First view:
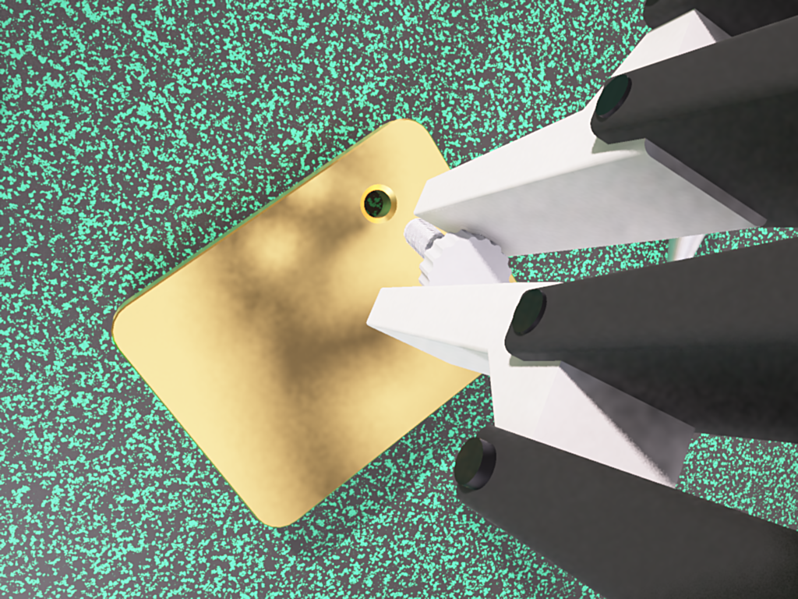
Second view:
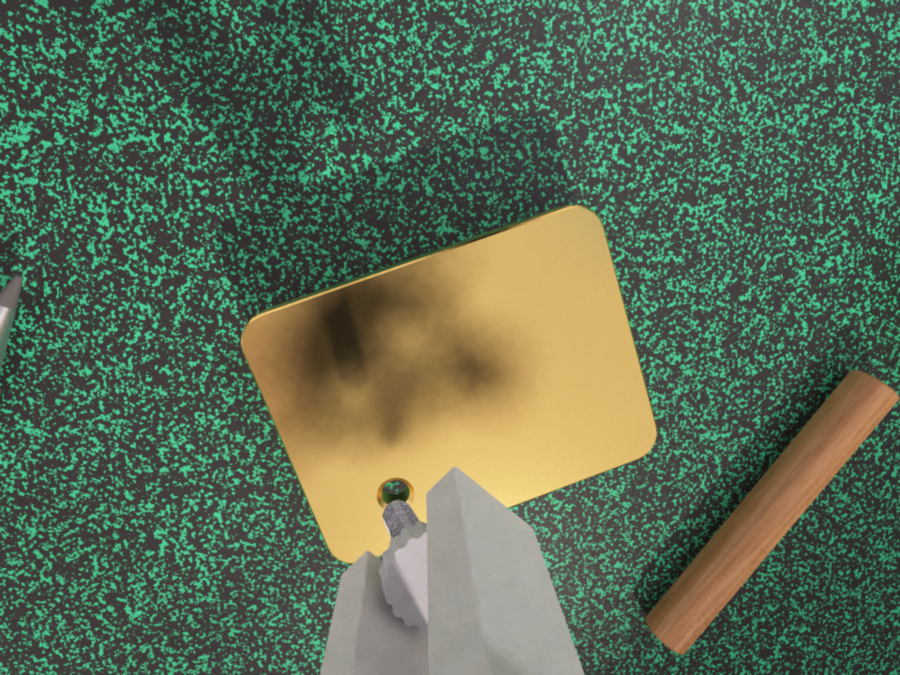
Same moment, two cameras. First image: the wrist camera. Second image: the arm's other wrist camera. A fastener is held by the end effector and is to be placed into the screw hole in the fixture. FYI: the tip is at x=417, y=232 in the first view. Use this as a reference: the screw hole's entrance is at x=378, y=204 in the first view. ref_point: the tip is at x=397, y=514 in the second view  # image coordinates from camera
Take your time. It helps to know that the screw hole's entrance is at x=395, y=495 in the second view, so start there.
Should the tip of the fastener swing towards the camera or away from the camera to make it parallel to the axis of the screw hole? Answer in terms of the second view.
Towards

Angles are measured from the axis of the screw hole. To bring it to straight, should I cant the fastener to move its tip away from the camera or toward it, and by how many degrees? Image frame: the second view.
Tip toward the camera, 10°

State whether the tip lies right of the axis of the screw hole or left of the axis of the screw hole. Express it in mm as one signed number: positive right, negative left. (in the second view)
-0.1

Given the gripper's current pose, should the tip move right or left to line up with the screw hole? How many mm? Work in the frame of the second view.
Right, 0.1 mm

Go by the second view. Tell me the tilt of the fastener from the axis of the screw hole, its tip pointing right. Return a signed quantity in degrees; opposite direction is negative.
-8

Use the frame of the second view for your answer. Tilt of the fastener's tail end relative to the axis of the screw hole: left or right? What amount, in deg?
Right, 8°

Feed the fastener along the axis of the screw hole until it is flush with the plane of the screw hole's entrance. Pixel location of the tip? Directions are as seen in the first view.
x=387, y=228

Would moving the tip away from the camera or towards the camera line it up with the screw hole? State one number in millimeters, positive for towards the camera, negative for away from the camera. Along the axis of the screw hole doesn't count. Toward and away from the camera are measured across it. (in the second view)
-5.7

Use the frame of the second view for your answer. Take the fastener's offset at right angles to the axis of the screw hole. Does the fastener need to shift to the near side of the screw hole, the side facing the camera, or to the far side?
far

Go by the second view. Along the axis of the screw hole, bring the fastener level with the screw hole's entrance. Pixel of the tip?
x=393, y=472

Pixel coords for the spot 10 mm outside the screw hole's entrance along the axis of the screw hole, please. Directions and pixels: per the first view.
x=393, y=204

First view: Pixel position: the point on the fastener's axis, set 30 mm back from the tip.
x=467, y=278

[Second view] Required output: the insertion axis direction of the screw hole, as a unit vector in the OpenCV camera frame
[-0.13, -0.21, 0.97]

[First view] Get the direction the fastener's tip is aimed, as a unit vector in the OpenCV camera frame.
[-0.25, -0.33, 0.91]

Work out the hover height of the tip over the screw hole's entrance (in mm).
19.7 mm
